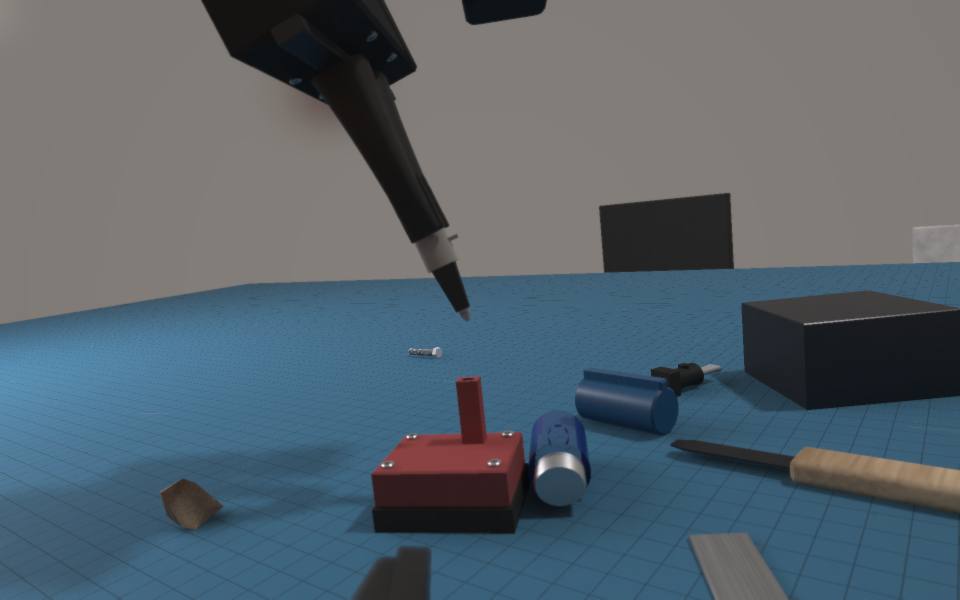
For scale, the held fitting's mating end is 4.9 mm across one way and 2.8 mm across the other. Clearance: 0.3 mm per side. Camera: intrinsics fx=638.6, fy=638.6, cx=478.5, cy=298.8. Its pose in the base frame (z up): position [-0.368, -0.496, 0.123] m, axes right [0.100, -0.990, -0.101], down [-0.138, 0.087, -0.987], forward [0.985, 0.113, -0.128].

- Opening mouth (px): (468, 379)
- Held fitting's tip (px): (468, 320)
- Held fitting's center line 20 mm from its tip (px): (448, 277)
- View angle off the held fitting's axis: 88°
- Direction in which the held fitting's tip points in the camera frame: [0.42, 0.91, 0.01]
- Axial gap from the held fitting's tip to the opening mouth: 0.026 m
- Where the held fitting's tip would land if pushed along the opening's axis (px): (474, 379)

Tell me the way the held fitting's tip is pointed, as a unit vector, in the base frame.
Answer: [-0.07, -0.33, -0.94]

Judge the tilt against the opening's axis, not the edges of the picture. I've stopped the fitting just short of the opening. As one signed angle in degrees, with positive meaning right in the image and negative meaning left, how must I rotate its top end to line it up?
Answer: 19°

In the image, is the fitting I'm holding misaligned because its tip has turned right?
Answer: Yes

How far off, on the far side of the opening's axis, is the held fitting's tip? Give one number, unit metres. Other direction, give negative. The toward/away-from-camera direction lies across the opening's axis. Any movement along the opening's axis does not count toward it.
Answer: -0.003

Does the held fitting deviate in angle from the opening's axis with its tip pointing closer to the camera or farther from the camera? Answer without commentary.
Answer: Closer

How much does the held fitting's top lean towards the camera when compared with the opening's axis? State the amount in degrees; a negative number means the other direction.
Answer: -7

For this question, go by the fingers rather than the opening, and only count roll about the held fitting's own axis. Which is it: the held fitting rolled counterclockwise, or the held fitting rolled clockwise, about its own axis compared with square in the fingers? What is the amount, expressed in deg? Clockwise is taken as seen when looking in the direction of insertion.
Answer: Hard to tell from this view: probably between 30° clockwise and 11° counterclockwise. A closer look or another angle would help.

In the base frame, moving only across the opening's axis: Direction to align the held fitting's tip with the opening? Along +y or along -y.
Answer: +y

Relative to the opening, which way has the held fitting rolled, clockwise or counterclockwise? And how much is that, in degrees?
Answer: Can't tell exactly from this view: probably between 23° clockwise and 18° counterclockwise. I'd look again from closer, or from another side.

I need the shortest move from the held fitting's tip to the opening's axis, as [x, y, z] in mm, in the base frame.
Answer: [2.3, 3.1, 0.0]
